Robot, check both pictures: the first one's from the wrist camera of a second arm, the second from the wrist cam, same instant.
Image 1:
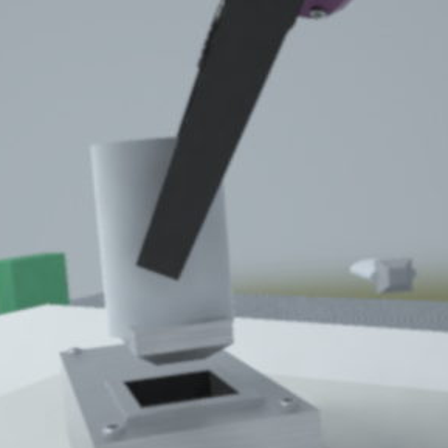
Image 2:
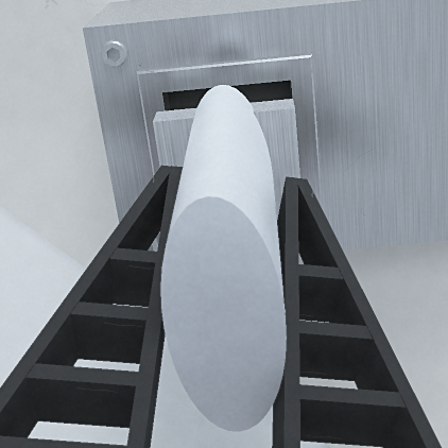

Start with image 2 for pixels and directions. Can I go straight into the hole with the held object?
Yes. It's lined up and straight, so guide it straight in.

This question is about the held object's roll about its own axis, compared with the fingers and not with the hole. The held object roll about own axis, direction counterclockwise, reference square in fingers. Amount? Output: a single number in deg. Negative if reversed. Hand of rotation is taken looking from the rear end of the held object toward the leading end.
12
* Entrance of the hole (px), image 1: [178, 387]
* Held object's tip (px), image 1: [174, 357]
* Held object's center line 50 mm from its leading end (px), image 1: [158, 170]
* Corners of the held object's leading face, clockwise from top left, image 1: [146, 355], [190, 349], [204, 359], [156, 365]
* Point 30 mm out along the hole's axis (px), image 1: [169, 277]
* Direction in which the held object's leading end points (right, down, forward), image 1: [0.09, 0.99, 0.09]
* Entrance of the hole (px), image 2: [233, 147]
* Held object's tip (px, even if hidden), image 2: [232, 160]
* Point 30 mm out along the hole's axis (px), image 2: [230, 206]
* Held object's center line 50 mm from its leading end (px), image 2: [226, 291]
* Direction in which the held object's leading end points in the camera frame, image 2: [-0.01, -0.40, 0.92]
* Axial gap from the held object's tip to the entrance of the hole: 8.4 mm
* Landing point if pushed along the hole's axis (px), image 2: [233, 145]
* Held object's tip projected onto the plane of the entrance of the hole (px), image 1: [177, 387]

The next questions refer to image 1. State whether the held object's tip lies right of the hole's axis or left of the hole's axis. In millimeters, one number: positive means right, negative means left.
-0.3
